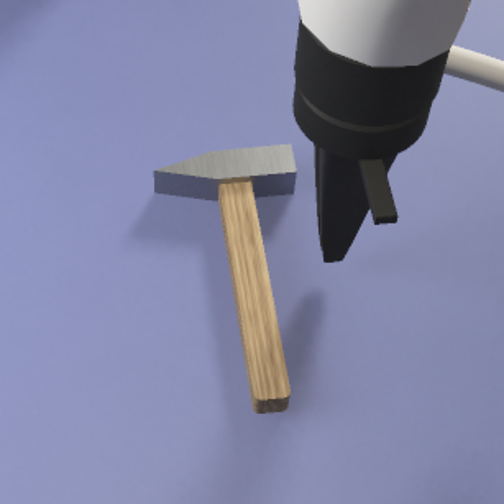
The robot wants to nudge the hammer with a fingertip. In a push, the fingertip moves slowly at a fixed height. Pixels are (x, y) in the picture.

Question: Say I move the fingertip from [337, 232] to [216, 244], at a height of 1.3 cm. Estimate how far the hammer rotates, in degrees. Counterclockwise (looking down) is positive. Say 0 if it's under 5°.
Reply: -33
